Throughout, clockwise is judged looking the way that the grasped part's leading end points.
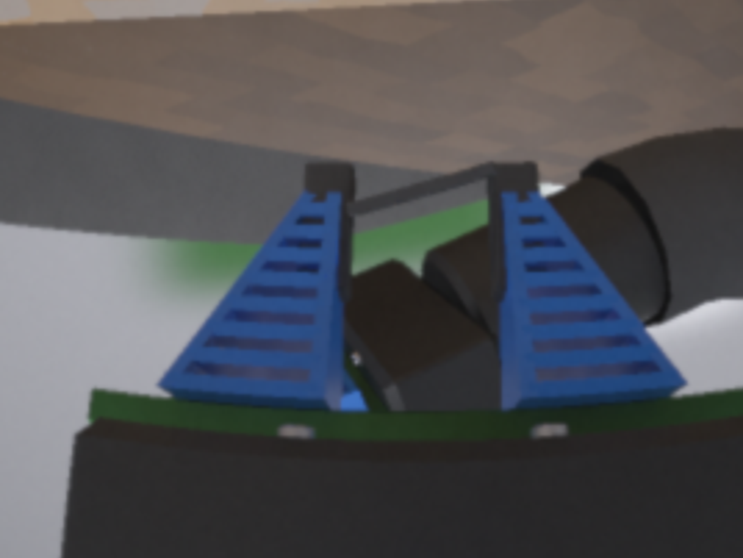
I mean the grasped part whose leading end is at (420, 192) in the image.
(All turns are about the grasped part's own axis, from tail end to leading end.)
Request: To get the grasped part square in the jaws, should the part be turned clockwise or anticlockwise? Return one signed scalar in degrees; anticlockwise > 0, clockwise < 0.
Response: -16
